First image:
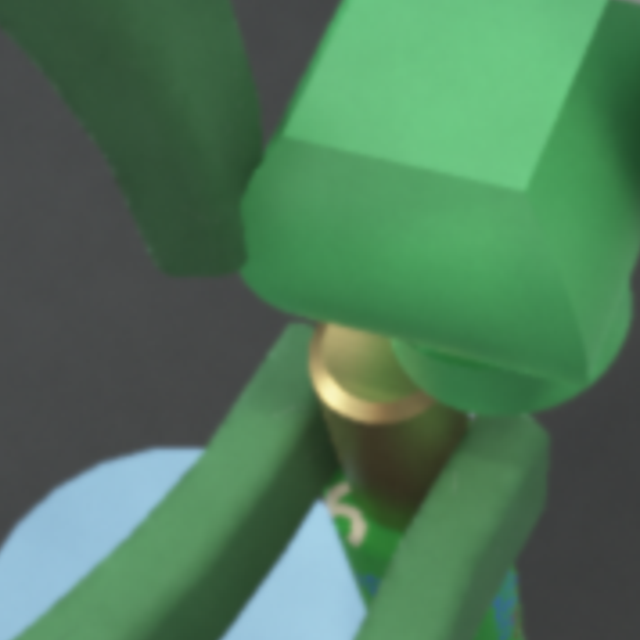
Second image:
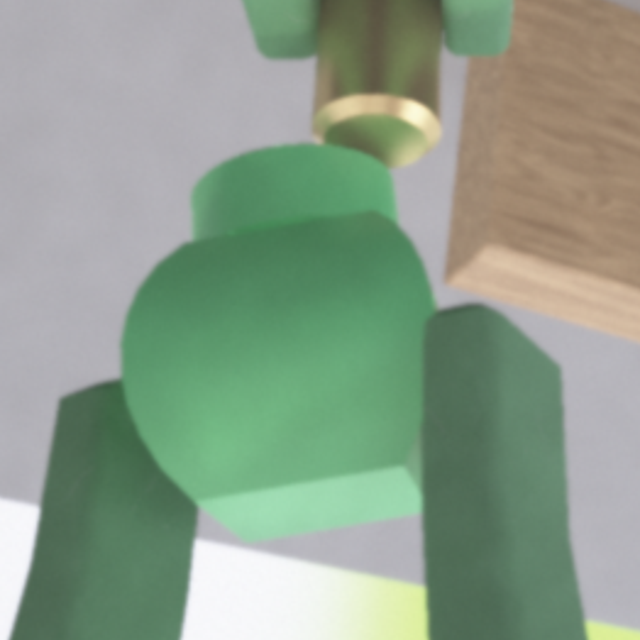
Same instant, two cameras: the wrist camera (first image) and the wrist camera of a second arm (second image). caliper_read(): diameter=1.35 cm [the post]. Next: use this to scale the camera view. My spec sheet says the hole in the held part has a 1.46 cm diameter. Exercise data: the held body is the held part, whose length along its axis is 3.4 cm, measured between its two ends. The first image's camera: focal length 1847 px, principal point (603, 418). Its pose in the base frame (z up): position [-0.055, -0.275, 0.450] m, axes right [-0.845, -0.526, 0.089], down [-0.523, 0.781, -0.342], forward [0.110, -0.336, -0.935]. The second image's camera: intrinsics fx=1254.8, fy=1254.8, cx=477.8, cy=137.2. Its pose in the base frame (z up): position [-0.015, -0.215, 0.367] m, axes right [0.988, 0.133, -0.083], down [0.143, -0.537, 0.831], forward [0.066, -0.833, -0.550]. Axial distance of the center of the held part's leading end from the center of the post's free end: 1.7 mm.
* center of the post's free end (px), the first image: (382, 347)
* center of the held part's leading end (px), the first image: (510, 311)
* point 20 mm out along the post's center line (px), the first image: (356, 239)
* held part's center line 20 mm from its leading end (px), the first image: (475, 176)
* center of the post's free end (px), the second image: (375, 142)
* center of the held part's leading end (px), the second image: (293, 192)
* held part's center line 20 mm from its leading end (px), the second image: (308, 369)
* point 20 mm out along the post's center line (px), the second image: (368, 320)
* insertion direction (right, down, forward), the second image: [-0.01, -0.84, 0.54]
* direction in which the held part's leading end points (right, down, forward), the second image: [-0.15, -0.86, 0.49]
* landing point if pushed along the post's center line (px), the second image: (294, 179)
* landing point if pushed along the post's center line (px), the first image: (510, 319)

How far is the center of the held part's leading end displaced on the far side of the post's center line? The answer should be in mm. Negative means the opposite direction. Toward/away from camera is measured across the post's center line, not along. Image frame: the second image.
8.3

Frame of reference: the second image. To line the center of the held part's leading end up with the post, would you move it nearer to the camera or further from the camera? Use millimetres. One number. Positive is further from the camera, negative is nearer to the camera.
-8.3

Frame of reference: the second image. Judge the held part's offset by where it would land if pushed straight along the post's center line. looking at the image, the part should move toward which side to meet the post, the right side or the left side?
the right side

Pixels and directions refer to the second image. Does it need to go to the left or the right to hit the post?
right

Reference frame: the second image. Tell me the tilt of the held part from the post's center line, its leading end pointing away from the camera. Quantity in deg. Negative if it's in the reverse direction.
-2

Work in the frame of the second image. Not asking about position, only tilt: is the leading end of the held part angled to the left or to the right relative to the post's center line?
left

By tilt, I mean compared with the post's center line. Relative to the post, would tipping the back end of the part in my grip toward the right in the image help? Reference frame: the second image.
No

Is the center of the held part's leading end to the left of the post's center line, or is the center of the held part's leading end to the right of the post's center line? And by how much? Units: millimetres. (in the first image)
right, 11.7 mm
